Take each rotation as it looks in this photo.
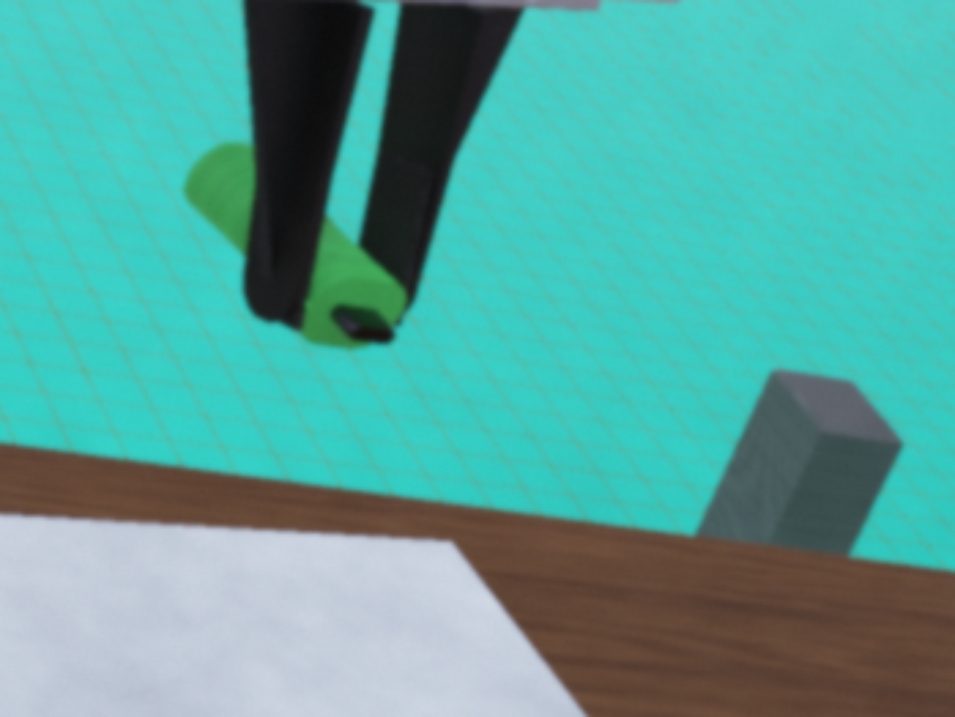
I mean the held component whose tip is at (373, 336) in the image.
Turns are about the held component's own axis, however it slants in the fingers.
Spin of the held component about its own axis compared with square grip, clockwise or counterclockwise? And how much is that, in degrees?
Clockwise, 9 deg
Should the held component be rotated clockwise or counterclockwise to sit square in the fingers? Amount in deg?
Counterclockwise, 9 deg
